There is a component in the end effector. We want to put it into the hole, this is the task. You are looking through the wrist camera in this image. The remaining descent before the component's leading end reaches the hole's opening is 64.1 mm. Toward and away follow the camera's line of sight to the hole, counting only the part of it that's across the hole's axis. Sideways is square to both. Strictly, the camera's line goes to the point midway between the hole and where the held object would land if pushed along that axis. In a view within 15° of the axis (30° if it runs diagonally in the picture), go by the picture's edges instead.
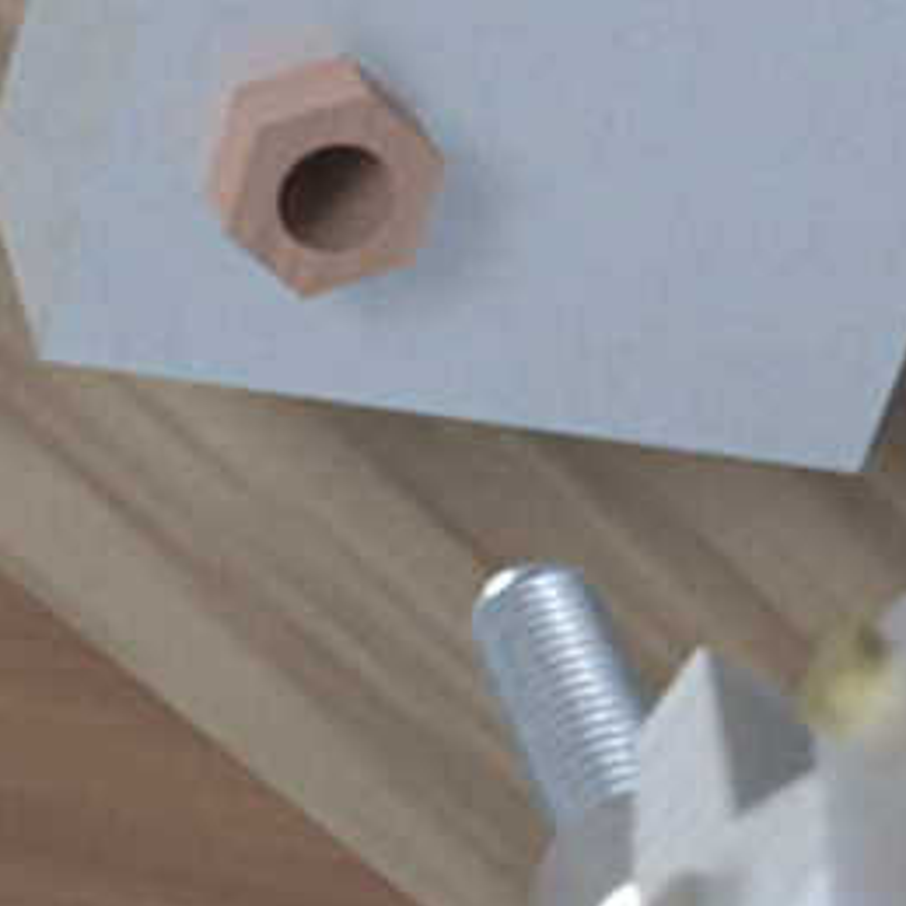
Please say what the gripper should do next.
Swing the component's back end 2 degrees to the right and 4 degrees away from the viewer, pivoting on its tip. Move the component 1.4 mm to the right and 5.1 mm away from the viewer. Then guide it straight in.
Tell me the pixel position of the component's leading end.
(533, 616)
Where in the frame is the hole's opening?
(335, 198)
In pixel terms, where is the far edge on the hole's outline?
(360, 244)
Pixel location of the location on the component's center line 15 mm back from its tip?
(596, 760)
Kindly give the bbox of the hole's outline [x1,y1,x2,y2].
[276, 143, 394, 251]
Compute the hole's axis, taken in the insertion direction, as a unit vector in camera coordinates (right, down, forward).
[-0.33, -0.43, 0.84]
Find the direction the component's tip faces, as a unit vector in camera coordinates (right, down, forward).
[-0.28, -0.40, 0.87]
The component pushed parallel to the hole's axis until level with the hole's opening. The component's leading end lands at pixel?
(293, 155)
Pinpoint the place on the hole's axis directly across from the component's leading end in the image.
(585, 664)
